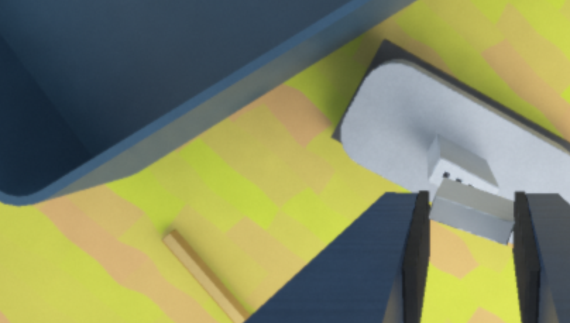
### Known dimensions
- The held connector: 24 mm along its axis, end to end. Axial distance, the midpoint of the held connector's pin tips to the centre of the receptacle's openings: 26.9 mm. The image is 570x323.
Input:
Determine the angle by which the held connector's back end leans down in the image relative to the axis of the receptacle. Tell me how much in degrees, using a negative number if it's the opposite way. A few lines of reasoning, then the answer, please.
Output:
Tip at (478, 191)
20 mm back along its center line: (472, 214)
If it were straight, that would be at (486, 218)
The difference has a component of 3.4 px up in the image
At about 5.28 px/mm, that's 3.4 / 5.28 = 0.6 mm
Its back end leans asin(0.6 / 20) = 2° that way, so its tip points down in the image
=> -2
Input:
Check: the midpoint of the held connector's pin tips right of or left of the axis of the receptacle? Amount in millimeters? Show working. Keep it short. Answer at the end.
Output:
Tip at (478, 191), receptacle at (464, 185)
Gap along the axis ≈ 26.9 mm
Pushed straight in, it lands at (469, 164)
Its miss has a component of 5.5 px right
Scale that way ≈ 3.92 px/mm
Offset = 5.5 / 3.92 = 1.4 mm
=> Right, 1.4 mm
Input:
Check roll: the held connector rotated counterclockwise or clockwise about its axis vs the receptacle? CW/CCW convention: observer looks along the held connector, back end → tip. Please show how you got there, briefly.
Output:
Across its tip, its midline runs from (452, 182) to (503, 199)
Matched to the receptacle, that would run from (454, 177) to (501, 204)
So it's rolled about 11° counterclockwise
=> Counterclockwise
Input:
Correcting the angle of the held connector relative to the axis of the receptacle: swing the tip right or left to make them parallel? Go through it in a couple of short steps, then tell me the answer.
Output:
Tip at (478, 191)
20 mm back along its center line: (472, 214)
If it were straight, that would be at (486, 218)
The difference has a component of 14.5 px left
At about 5.47 px/mm, that's 14.5 / 5.47 = 2.7 mm
Its back end leans asin(2.7 / 20) = 8° that way, so its tip points right
=> Left
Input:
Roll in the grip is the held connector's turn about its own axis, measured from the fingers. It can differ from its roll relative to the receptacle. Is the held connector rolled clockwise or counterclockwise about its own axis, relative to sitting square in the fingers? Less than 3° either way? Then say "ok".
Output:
Clockwise
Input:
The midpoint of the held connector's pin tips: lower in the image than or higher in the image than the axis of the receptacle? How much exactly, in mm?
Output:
Higher, 5.2 mm
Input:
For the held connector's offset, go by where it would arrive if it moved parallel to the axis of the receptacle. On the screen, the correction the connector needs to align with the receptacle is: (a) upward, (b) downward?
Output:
(b) downward
